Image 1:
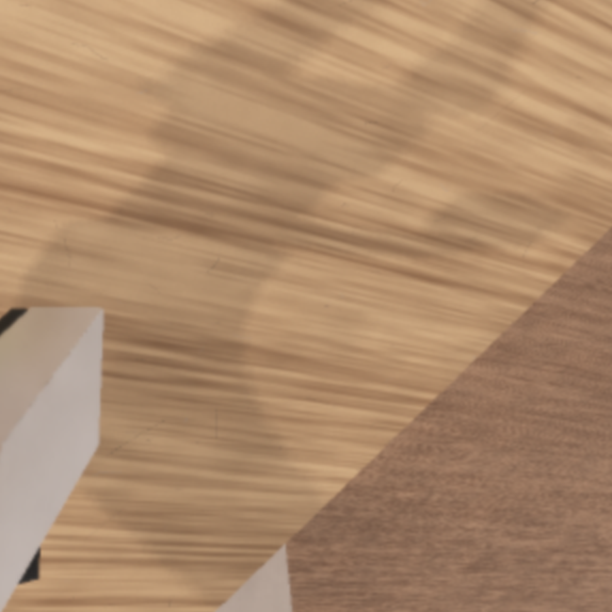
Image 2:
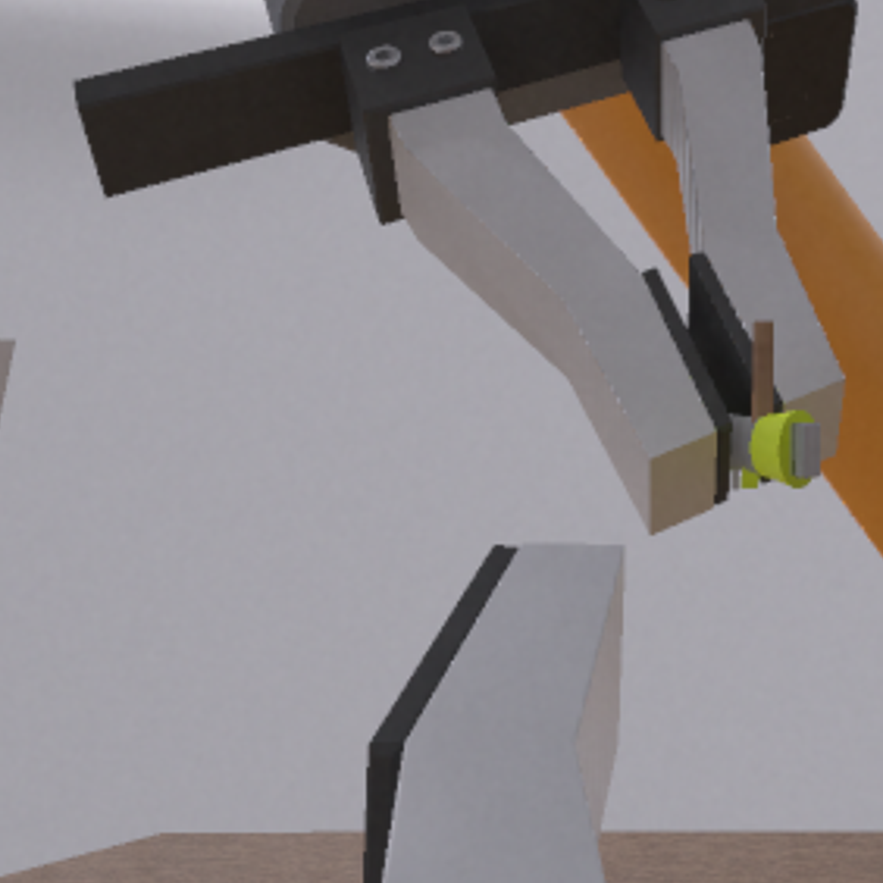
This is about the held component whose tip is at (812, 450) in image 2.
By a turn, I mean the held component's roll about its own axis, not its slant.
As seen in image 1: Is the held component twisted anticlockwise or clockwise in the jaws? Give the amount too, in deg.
Anticlockwise, 19°
